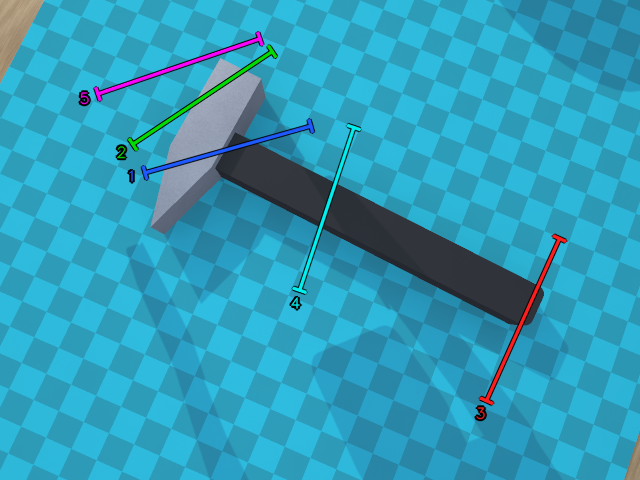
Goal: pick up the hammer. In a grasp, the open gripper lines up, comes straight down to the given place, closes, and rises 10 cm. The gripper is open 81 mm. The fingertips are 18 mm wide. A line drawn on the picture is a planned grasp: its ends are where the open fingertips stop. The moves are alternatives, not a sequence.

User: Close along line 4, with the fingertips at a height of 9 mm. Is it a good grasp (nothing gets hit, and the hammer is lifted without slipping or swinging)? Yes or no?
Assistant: Yes

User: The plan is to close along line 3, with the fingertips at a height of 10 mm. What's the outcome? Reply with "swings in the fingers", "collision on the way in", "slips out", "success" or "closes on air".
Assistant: swings in the fingers

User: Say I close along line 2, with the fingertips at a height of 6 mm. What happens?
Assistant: It slips out as the fingers close.
